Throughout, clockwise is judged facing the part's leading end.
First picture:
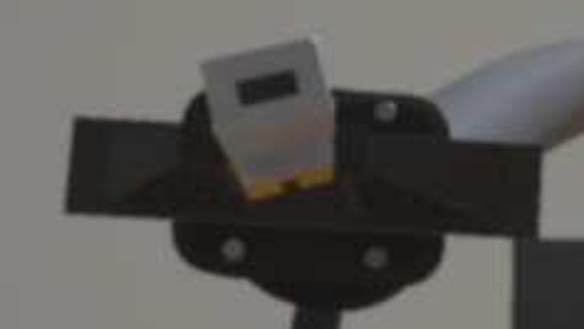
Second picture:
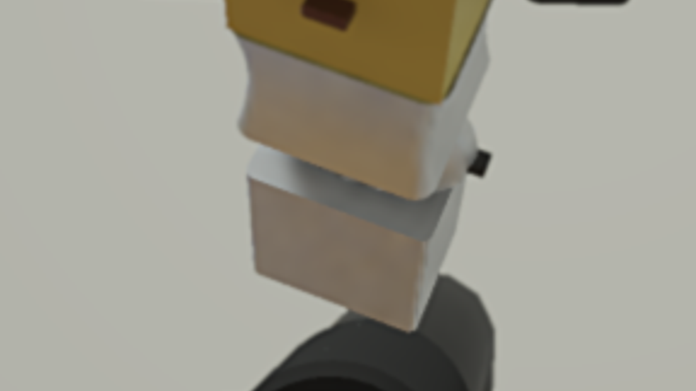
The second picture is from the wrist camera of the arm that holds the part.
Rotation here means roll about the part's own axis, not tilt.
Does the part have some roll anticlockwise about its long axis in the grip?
Yes
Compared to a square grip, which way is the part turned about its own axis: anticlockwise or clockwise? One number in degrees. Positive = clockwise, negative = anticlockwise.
-18.0
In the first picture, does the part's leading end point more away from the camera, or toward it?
Toward
